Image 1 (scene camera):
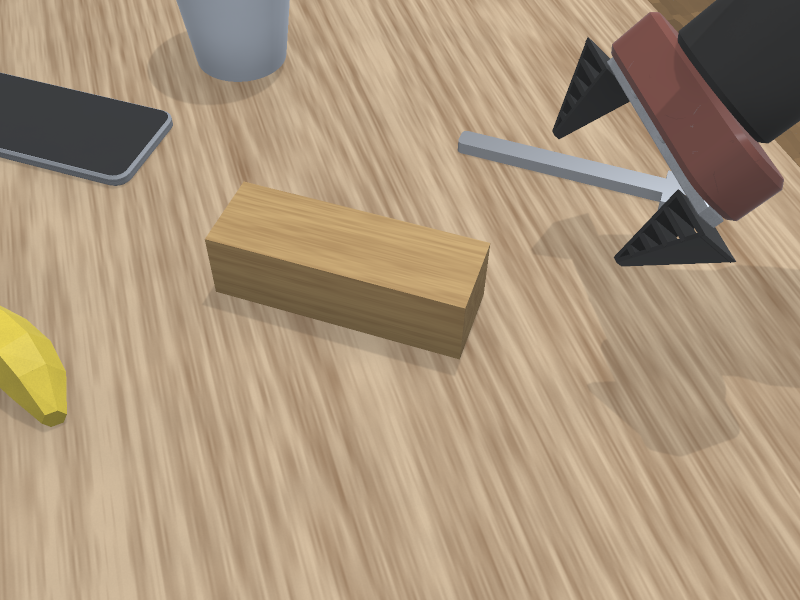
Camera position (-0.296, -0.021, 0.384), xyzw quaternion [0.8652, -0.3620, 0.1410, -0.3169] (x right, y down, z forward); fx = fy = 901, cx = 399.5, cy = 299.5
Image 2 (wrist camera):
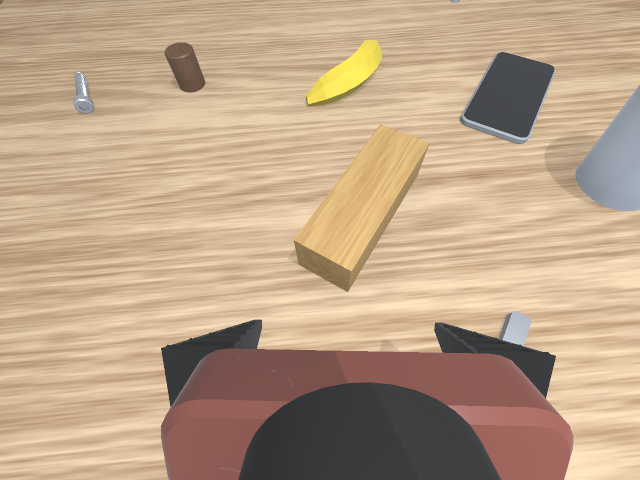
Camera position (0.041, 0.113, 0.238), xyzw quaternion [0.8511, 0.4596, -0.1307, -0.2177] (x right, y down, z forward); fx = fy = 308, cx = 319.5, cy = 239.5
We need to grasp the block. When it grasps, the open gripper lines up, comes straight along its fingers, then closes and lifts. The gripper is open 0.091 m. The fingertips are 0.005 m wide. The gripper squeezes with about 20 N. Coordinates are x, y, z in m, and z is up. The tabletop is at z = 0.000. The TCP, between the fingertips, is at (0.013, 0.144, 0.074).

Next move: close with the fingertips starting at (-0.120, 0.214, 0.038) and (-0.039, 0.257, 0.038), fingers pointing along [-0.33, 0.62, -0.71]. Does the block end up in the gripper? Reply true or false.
true
